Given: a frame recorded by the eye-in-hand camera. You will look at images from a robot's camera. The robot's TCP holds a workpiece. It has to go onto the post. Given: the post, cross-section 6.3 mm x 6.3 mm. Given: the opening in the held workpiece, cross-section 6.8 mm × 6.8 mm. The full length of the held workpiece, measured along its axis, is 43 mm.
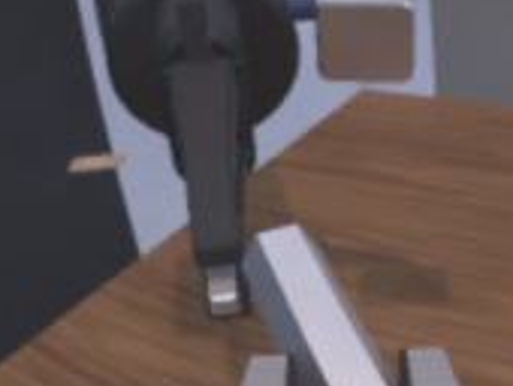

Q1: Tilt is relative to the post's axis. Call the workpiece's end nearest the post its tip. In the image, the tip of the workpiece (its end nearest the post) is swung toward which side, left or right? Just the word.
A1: left

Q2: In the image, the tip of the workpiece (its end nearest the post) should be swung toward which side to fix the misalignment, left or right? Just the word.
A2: right

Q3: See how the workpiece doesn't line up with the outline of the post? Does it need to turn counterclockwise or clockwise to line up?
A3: clockwise

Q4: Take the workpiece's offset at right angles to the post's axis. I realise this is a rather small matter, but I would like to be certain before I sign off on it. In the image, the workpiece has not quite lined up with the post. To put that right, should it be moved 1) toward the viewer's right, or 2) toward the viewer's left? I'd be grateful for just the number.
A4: 2

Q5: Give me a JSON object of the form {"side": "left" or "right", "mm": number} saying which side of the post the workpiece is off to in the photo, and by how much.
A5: {"side": "right", "mm": 12.7}

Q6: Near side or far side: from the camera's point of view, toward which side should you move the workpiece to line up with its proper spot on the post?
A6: Far side
